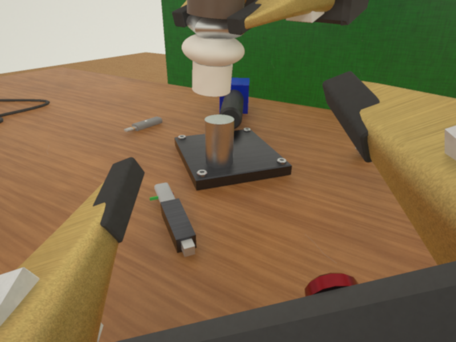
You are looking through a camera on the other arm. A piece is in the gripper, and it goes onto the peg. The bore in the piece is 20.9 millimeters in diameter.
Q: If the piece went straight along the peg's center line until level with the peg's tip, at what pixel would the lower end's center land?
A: [211, 119]
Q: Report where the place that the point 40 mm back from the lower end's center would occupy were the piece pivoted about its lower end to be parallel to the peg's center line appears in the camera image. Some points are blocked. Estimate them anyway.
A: [210, 18]
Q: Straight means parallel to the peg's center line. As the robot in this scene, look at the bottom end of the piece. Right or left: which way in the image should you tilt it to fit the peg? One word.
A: right
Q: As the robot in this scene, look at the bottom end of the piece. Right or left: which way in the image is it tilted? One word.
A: left
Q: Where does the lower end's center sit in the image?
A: [211, 90]
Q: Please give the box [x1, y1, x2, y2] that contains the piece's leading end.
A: [192, 83, 230, 97]
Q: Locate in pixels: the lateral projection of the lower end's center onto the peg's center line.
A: [219, 89]
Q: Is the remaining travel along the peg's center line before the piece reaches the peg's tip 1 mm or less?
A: No
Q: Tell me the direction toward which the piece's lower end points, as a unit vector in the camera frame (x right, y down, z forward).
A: [-0.08, 0.83, 0.55]
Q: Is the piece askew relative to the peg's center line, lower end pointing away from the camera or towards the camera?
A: Away
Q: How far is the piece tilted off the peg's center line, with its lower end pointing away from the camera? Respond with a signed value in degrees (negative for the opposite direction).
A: 6
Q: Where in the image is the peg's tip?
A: [219, 119]
